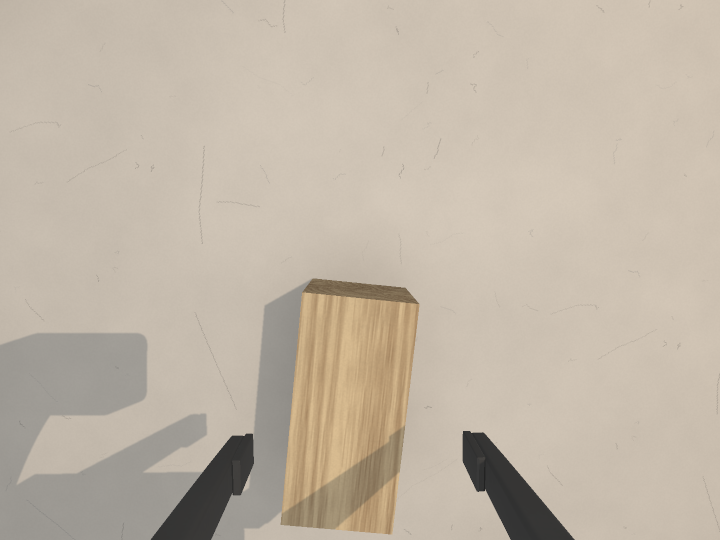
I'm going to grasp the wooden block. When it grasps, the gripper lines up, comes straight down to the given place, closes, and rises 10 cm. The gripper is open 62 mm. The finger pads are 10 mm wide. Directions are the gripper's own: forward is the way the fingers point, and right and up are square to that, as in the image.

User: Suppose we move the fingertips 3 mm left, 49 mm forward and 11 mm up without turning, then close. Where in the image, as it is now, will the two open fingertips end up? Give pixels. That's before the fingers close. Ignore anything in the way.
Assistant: (271, 362) and (424, 360)

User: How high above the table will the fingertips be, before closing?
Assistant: 19 mm

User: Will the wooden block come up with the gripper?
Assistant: Yes.

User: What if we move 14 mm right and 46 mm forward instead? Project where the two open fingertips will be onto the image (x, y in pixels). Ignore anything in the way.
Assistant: (314, 390) and (469, 388)

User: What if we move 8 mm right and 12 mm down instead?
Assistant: (280, 486) and (486, 483)

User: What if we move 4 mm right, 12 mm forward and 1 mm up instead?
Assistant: (273, 427) and (464, 424)

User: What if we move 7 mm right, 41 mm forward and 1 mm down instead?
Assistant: (295, 399) and (454, 397)

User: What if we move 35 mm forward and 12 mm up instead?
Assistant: (273, 371) and (439, 370)

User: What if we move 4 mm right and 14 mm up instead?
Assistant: (266, 402) and (476, 399)

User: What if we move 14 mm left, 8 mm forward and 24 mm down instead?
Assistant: (218, 507) and (411, 504)

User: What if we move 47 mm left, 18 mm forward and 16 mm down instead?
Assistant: (128, 469) and (312, 466)
